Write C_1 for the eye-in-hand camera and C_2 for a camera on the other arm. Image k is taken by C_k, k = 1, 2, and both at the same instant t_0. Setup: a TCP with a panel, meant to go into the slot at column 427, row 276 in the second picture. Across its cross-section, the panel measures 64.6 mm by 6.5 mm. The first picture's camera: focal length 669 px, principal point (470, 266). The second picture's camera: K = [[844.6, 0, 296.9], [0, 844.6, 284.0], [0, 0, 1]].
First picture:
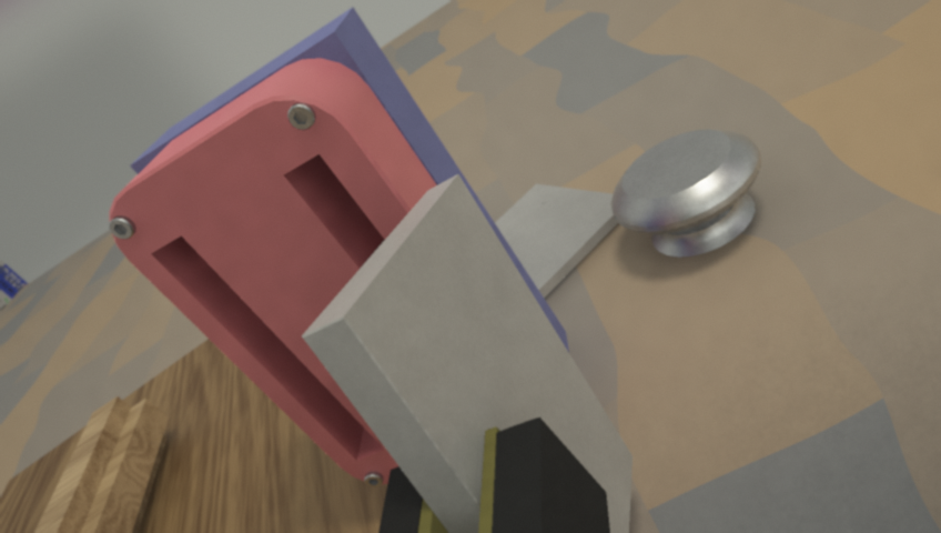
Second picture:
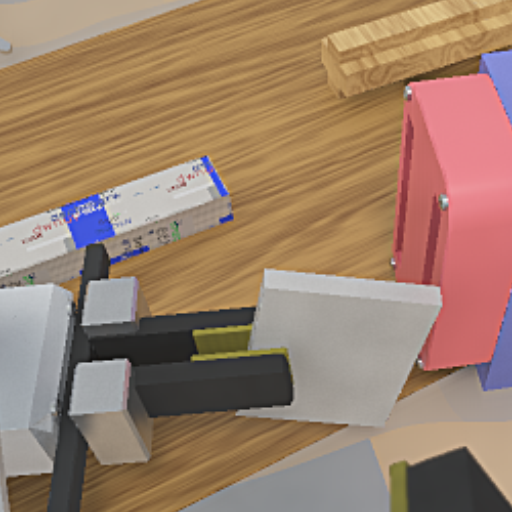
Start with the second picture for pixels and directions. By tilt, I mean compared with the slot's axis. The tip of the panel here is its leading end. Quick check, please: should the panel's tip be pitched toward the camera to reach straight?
Yes

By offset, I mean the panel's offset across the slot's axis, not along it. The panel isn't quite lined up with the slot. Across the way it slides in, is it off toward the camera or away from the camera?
toward

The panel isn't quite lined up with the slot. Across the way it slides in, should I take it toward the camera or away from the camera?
away

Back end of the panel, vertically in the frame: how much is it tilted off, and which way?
13°, up

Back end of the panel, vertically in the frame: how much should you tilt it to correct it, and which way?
13°, down

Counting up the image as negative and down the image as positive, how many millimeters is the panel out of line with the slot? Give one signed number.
+24.7 mm

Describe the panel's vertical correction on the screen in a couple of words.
Move it up

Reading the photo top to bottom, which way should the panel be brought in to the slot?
Toward the top
